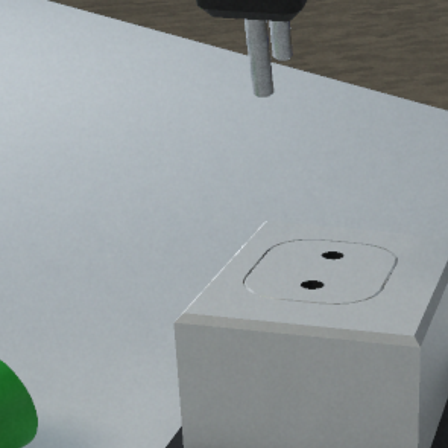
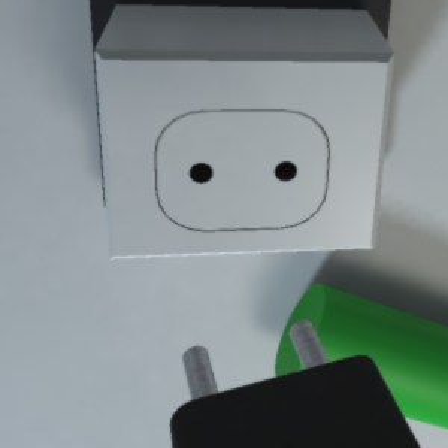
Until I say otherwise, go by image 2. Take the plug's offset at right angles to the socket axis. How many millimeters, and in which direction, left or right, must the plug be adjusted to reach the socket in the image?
0.7 mm, right
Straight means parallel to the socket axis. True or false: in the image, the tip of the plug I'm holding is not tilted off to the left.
False
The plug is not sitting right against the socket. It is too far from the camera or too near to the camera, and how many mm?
Too far from the camera, by 10.0 mm.
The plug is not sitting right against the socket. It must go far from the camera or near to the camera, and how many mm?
Near to the camera, by 10.0 mm.
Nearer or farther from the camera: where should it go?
nearer
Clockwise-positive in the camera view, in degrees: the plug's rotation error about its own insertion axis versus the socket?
-3°
